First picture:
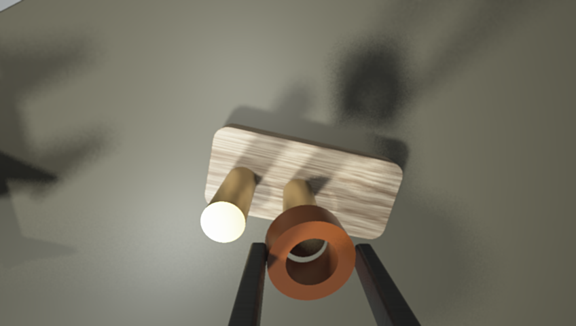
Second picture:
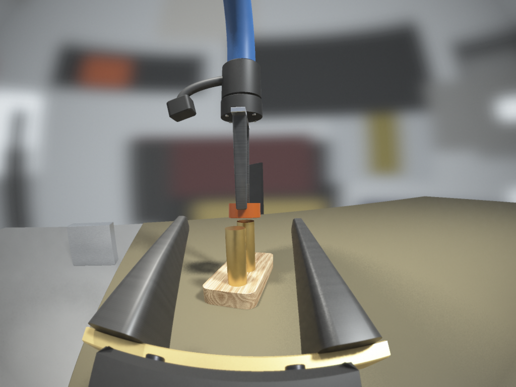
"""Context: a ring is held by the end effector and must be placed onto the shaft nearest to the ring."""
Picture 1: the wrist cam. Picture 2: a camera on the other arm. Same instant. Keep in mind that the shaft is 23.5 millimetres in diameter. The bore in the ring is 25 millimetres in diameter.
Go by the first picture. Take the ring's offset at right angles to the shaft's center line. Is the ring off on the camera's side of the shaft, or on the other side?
the camera's side

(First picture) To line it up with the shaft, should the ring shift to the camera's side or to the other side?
the other side

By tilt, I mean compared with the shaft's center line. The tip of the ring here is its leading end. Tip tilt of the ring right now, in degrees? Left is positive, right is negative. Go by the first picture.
+7°

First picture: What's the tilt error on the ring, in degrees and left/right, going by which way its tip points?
7° left
